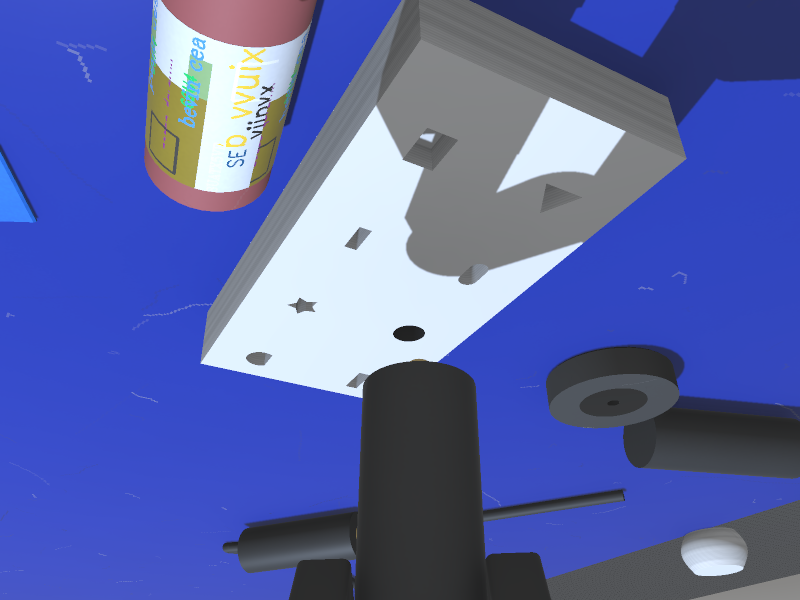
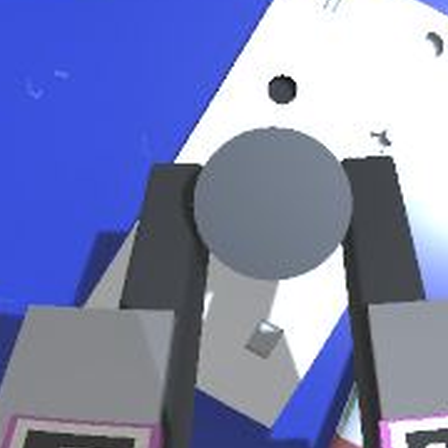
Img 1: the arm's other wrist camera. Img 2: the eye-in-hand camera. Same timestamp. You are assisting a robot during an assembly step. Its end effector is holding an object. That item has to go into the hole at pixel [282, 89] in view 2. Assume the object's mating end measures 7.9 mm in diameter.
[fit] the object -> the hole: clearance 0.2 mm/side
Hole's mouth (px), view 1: (409, 333)
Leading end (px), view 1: (419, 364)
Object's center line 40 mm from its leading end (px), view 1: (420, 565)
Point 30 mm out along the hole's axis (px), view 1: (412, 443)
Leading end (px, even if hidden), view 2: (273, 207)
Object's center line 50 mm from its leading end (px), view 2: (273, 205)
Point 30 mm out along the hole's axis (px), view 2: (280, 64)
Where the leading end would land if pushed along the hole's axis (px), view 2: (276, 211)
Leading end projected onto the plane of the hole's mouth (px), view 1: (415, 258)
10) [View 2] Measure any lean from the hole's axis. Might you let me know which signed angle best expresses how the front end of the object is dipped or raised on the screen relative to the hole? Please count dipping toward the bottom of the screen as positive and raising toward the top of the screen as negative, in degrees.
-2°
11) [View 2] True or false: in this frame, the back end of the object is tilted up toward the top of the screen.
False
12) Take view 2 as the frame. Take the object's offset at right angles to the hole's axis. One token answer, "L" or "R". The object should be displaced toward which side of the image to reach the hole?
R
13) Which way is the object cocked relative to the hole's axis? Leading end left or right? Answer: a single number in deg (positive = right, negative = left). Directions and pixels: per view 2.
-1
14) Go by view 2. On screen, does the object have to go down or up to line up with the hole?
Up
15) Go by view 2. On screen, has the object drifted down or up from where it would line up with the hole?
Down
